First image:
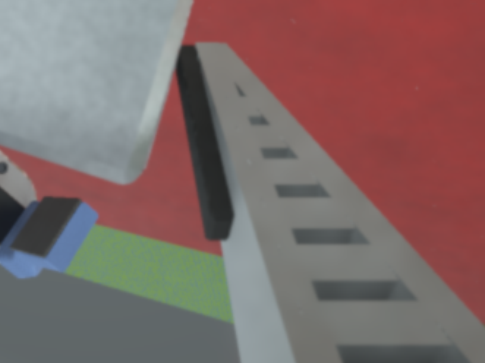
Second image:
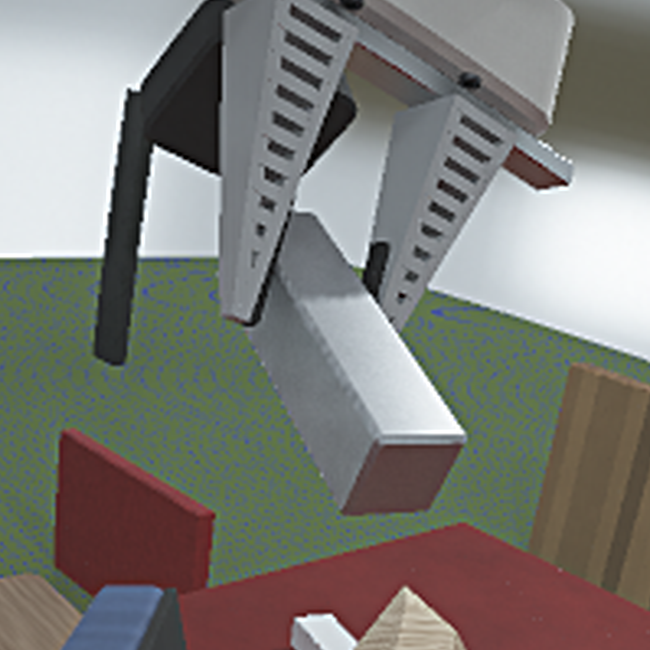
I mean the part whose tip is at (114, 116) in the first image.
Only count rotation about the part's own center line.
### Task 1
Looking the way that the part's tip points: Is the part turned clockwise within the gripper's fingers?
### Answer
yes

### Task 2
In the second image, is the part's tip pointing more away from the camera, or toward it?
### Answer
toward
